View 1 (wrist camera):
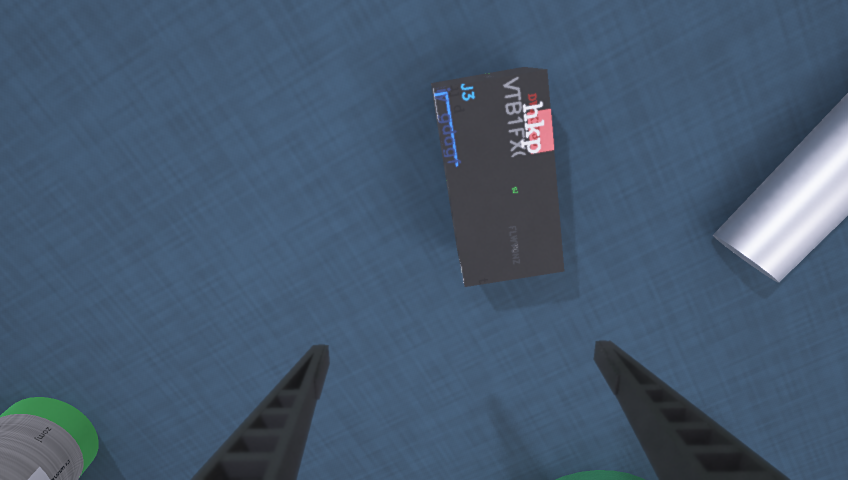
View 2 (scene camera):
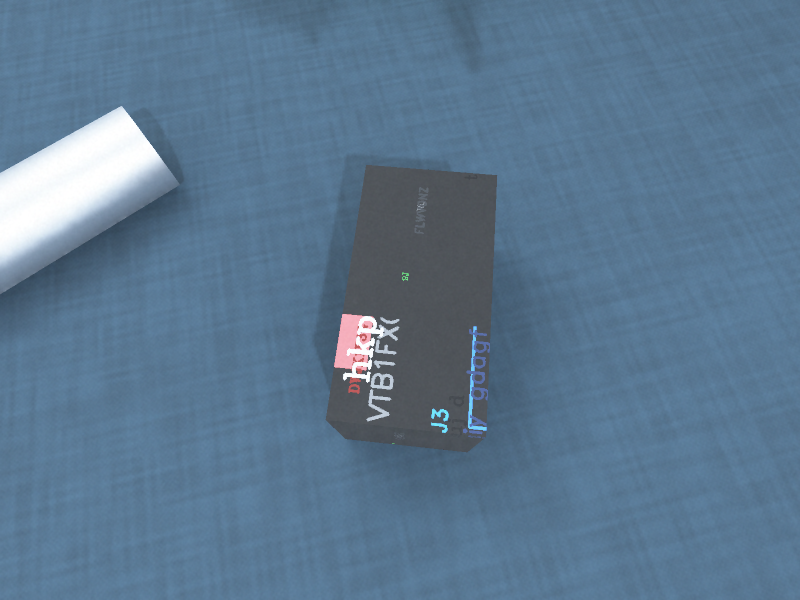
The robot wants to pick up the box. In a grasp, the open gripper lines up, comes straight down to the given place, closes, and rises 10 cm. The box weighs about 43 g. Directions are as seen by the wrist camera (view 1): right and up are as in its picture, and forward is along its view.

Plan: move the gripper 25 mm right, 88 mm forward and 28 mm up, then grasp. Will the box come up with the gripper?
No

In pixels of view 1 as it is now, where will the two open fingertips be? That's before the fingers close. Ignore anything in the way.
(428, 241) and (586, 239)

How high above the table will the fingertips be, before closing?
49 mm
